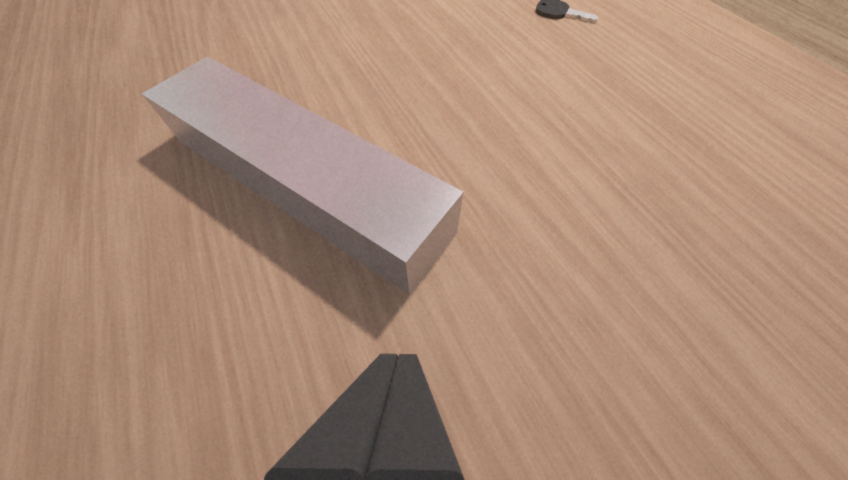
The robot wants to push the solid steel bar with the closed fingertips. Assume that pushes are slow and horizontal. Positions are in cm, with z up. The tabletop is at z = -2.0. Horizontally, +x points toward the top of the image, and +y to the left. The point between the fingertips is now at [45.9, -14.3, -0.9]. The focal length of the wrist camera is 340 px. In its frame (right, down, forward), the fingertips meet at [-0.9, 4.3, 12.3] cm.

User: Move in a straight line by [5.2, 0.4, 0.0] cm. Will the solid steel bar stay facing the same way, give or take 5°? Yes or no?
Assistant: No
